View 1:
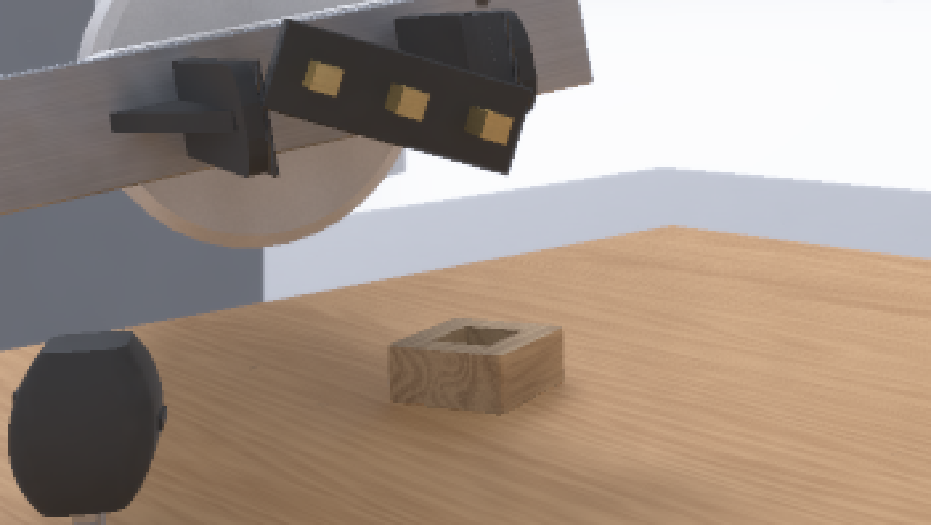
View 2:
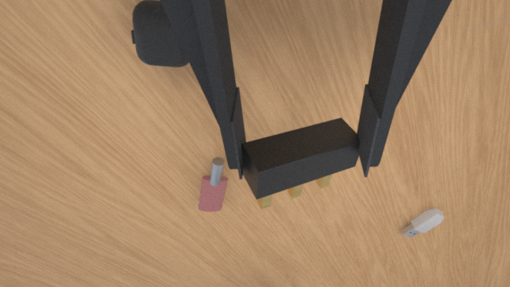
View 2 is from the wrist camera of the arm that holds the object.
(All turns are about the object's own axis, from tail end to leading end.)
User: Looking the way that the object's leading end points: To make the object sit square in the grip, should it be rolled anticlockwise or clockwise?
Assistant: Clockwise
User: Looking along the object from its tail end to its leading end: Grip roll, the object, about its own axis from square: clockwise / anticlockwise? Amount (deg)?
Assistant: 27 degrees anticlockwise
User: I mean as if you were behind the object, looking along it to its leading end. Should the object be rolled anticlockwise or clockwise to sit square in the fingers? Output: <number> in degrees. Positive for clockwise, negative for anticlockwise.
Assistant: 27
